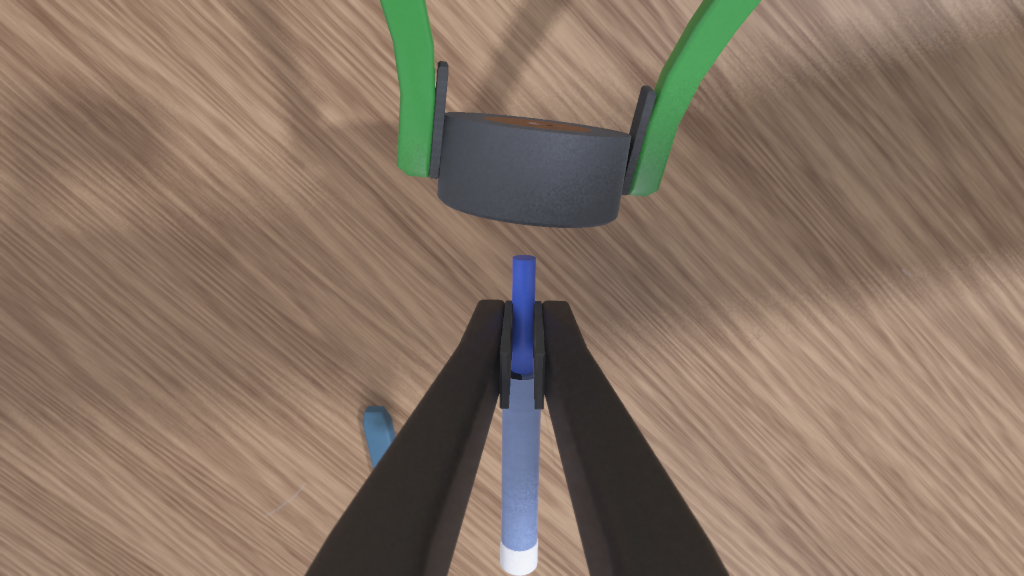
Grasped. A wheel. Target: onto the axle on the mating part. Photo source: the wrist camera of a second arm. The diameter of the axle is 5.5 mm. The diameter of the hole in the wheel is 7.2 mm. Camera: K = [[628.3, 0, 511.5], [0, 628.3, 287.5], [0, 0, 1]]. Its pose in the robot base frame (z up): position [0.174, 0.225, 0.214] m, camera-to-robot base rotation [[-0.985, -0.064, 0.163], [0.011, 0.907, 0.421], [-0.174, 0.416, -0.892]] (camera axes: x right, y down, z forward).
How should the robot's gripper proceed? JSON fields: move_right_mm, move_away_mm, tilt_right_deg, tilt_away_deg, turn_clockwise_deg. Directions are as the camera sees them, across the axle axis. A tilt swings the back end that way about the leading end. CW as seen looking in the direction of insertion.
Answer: {"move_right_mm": -0.4, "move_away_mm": -3.9, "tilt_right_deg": -6, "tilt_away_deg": 1, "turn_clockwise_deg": 0}

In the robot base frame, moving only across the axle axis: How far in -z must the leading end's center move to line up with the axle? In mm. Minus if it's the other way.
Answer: -3.9

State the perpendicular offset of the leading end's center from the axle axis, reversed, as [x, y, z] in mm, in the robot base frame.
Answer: [-0.1, -0.5, 3.9]

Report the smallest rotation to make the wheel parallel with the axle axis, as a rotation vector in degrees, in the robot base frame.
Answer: [0, -1, 6]

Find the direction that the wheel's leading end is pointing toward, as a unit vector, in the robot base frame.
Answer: [0.10, 0.99, 0.13]

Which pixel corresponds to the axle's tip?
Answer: [524, 257]

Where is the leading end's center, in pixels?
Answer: [527, 206]

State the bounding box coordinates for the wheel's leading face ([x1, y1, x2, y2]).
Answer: [437, 188, 616, 228]

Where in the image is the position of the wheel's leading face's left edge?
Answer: [437, 195]

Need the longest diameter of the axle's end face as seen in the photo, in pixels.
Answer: 23

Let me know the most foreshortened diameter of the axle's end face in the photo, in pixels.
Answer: 6

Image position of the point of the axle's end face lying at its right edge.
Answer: [536, 257]

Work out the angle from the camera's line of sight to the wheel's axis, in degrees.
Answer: 79

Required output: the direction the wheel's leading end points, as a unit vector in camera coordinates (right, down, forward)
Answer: [-0.11, 0.94, 0.31]

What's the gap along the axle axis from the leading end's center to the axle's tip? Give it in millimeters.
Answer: 11.5 mm

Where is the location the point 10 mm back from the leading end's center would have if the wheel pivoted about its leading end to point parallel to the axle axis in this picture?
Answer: [528, 163]
